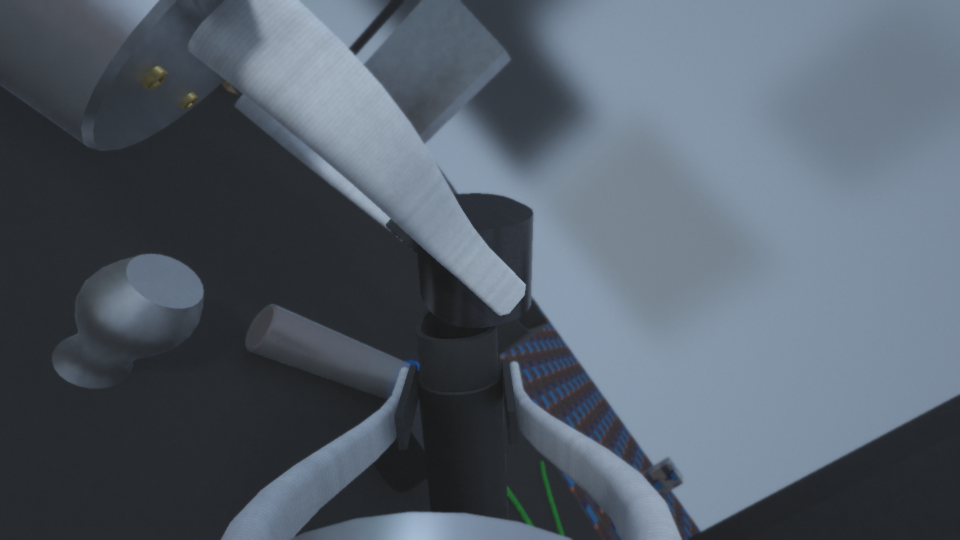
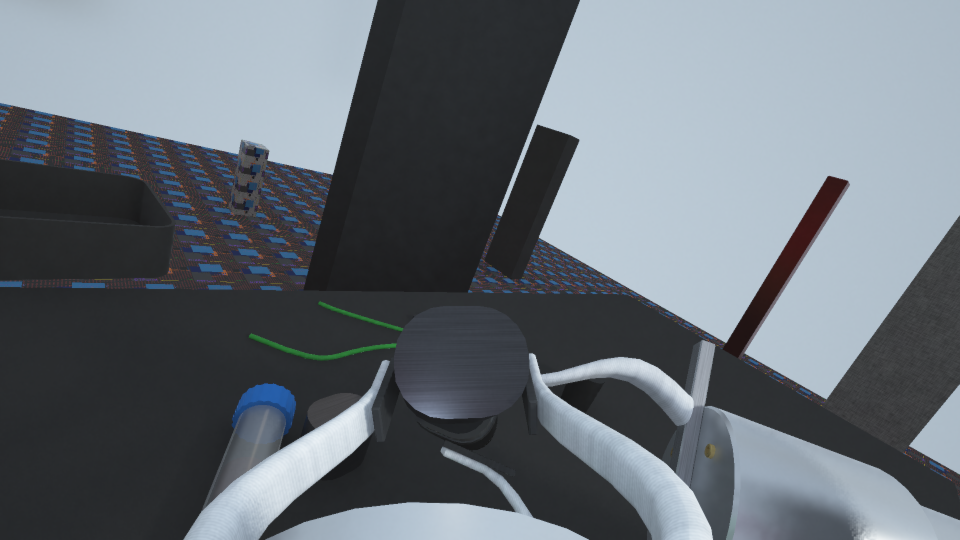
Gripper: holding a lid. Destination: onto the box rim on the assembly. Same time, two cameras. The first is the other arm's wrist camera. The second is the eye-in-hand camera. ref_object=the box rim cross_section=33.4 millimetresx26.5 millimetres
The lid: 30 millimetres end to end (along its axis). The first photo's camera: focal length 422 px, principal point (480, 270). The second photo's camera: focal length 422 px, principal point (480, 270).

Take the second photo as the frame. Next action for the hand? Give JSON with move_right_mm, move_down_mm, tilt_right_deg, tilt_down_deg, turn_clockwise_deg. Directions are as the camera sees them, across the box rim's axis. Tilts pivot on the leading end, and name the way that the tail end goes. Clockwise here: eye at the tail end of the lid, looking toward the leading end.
{"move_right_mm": -2.3, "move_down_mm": 6.1, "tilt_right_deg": -8, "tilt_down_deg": -2, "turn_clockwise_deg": 24}
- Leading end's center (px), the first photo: (474, 296)
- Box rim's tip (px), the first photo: (456, 320)
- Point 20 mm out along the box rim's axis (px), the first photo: (452, 263)
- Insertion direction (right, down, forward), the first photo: [0.05, 0.96, 0.27]
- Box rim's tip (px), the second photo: (451, 395)
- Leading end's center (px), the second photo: (456, 375)
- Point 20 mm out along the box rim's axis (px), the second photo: (445, 387)
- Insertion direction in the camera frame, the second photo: [0.03, 0.42, 0.91]
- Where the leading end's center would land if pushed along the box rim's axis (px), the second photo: (457, 379)
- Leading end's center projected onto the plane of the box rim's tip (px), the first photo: (475, 318)

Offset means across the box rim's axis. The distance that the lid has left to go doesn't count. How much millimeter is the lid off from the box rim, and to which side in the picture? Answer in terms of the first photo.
7 mm to the right
